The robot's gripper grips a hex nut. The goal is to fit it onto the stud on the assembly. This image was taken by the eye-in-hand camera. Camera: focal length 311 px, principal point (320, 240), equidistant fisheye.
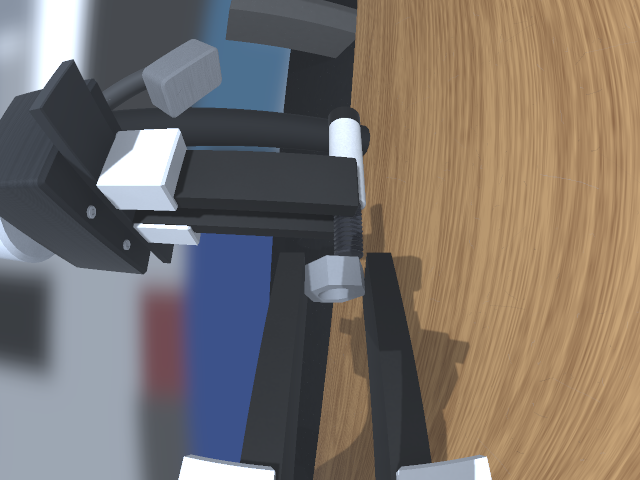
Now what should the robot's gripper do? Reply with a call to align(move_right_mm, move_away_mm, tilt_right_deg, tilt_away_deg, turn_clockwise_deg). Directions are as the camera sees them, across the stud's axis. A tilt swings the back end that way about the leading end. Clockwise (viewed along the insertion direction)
align(5.5, 9.4, -5, 4, 0)
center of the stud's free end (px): (348, 256)
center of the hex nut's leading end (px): (334, 266)
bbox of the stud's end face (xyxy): [334, 251, 363, 261]
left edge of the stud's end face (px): (333, 256)
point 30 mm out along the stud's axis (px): (349, 334)
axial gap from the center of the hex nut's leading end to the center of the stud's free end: 7 mm
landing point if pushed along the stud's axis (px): (333, 247)
